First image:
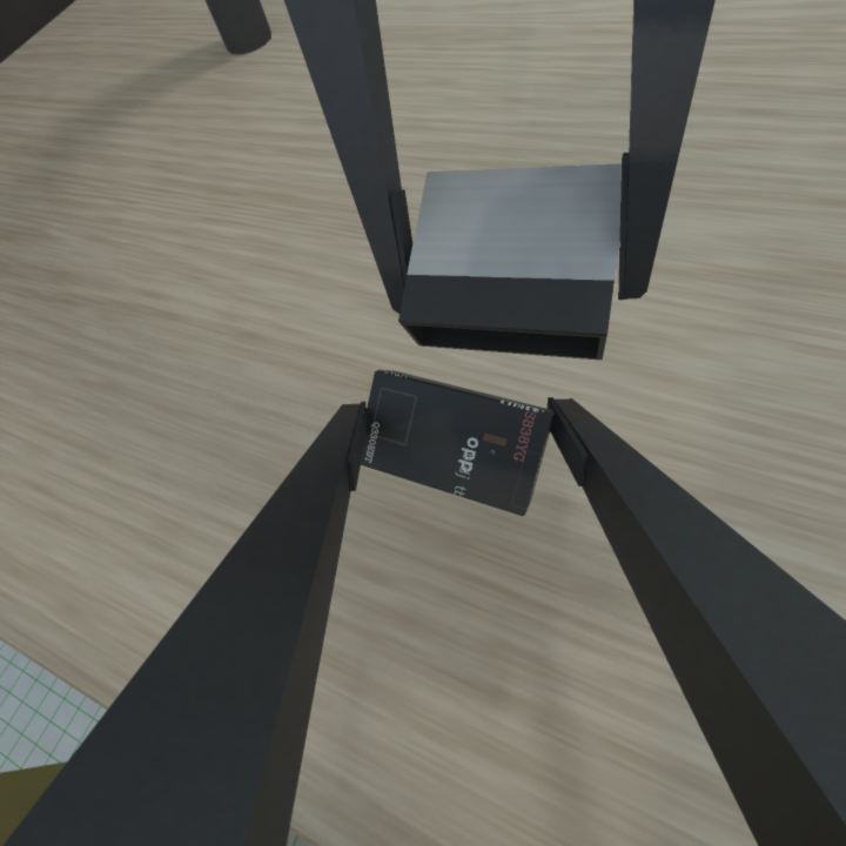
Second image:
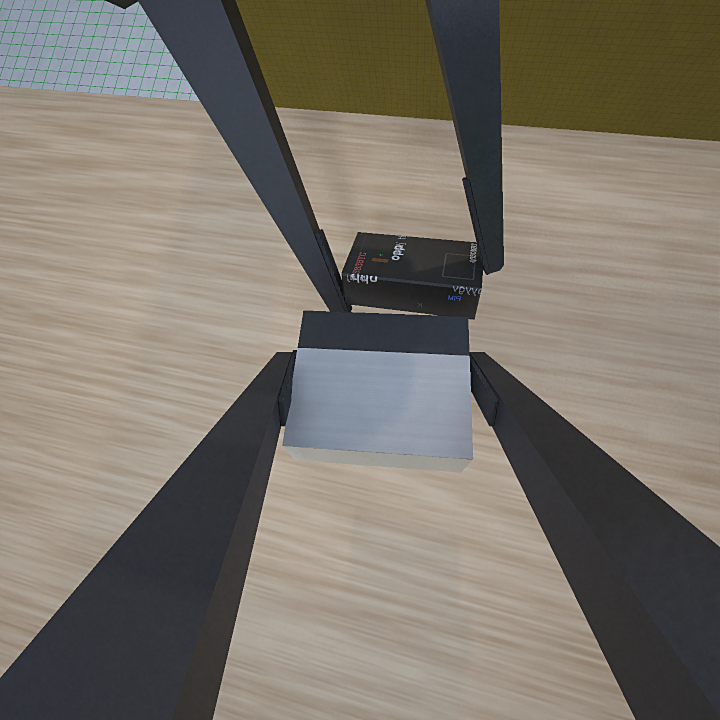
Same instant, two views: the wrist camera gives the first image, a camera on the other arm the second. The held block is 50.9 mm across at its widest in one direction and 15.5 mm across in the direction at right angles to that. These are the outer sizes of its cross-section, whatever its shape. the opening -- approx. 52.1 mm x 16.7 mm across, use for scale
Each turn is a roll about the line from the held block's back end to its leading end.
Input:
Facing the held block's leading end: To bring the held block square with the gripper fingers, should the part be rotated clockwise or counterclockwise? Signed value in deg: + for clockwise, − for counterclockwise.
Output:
-18
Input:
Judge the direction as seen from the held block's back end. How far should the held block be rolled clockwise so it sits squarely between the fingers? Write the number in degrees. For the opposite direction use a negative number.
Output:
18
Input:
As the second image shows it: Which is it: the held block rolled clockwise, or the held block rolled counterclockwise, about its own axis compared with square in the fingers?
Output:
Clockwise
